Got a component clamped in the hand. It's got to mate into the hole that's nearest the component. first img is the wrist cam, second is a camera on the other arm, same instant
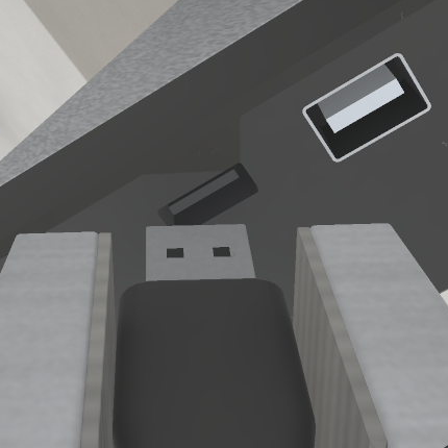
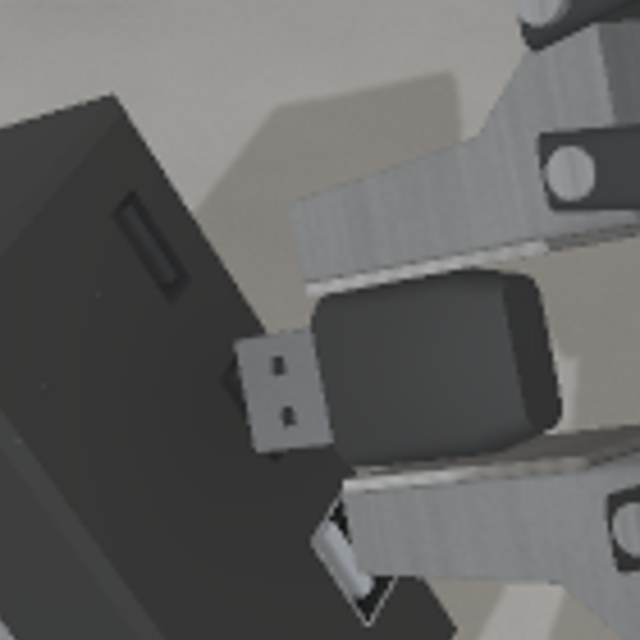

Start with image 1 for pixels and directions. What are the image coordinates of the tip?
(195, 239)
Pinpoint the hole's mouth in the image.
(207, 200)
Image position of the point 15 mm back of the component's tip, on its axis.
(203, 323)
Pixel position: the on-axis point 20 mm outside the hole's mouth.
(223, 300)
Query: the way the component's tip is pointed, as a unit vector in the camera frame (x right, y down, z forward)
[-0.01, -0.39, 0.92]
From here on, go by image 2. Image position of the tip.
(257, 394)
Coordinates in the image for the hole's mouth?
(257, 408)
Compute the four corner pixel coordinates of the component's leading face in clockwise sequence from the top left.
(232, 341), (261, 335), (282, 446), (254, 453)
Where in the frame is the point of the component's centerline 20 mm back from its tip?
(404, 371)
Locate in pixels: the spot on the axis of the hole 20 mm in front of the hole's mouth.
(407, 388)
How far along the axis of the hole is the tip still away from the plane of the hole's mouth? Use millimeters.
3.3 mm
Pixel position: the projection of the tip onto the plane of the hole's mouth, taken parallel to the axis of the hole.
(234, 397)
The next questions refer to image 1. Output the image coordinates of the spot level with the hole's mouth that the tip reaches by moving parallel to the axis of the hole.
(193, 225)
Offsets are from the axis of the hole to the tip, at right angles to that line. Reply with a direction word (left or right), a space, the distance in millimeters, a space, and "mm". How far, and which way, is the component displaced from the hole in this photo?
left 2.1 mm
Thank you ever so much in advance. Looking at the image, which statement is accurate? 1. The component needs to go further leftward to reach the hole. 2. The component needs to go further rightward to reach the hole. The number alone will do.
2
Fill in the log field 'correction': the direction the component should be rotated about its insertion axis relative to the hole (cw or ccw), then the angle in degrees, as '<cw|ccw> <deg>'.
ccw 32.1
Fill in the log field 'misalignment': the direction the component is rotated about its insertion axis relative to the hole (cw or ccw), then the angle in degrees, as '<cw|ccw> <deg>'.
cw 32.1
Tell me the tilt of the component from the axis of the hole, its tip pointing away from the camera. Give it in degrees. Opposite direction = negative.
-2.6
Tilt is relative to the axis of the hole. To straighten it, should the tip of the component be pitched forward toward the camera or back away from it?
The tip should be pitched back away from the camera.
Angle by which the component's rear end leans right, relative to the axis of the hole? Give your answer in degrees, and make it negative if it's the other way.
-0.8
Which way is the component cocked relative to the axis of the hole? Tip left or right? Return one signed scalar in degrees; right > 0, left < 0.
0.8
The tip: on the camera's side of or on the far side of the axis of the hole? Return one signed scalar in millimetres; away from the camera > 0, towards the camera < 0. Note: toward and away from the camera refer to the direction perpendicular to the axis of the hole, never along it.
3.2
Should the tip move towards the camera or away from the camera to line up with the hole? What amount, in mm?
Towards, 3.2 mm
